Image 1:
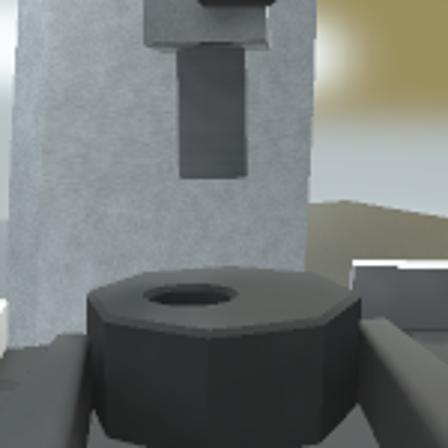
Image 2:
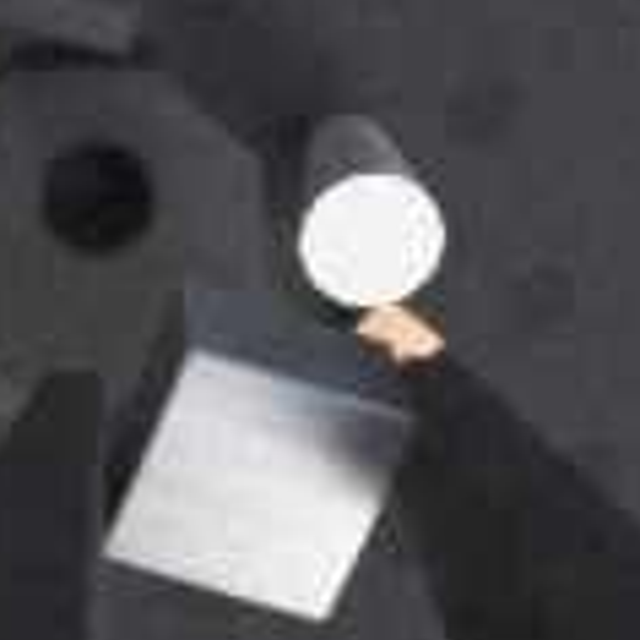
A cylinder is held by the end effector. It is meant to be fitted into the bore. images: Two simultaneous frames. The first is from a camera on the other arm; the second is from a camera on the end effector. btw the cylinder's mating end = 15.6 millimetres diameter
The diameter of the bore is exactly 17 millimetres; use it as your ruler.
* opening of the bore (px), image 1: (190, 294)
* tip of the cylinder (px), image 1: (213, 176)
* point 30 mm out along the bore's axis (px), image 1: (189, 149)
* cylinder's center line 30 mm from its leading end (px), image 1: (210, 44)
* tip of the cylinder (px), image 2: (228, 317)
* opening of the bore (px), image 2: (93, 200)
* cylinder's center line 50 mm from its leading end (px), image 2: (258, 483)
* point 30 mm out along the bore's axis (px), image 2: (83, 266)
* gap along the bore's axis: 22.1 mm
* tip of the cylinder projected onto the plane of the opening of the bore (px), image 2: (222, 264)
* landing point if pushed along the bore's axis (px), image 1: (213, 272)

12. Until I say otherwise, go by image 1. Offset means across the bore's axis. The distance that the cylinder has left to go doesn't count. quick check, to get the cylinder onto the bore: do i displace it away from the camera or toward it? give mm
toward the camera, 21.3 mm

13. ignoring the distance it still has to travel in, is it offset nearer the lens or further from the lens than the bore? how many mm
further from the lens, 21.3 mm

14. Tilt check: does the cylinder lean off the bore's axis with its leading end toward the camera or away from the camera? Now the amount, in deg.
toward, 1.2°

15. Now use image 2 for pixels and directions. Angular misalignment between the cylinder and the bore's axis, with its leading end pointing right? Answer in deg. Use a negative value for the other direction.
-1.2
